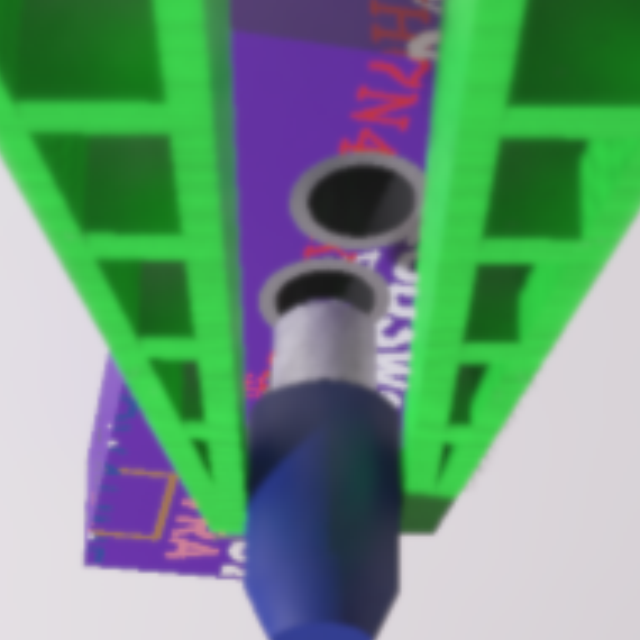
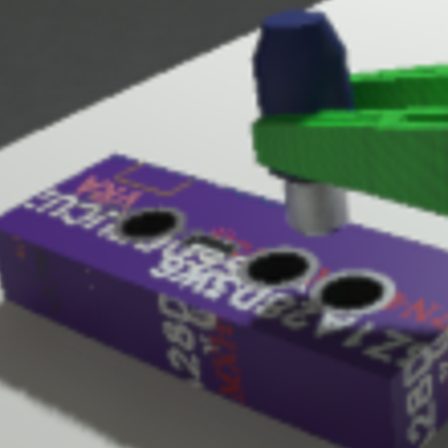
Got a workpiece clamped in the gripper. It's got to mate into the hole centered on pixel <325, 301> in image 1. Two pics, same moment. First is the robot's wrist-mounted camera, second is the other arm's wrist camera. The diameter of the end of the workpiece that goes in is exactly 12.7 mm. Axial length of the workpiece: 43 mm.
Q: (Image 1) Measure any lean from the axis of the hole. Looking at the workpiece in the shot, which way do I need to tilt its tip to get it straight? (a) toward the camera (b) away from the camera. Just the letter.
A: b

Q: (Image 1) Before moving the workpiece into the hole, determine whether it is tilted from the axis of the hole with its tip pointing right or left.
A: Right

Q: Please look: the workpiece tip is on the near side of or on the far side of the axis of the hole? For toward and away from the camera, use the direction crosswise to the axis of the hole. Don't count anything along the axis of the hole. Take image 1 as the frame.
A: Near side
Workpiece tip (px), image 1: (326, 320)
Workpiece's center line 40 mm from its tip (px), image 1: (321, 617)
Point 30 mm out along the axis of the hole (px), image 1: (331, 498)
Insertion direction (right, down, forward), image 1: [-0.01, -0.92, 0.39]
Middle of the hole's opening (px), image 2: (277, 268)
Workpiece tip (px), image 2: (320, 227)
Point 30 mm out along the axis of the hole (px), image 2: (261, 136)
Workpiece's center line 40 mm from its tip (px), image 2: (296, 35)
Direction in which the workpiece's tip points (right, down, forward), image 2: [0.07, 0.90, 0.42]
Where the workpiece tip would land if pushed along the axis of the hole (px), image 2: (325, 275)
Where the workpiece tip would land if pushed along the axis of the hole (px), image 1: (323, 246)
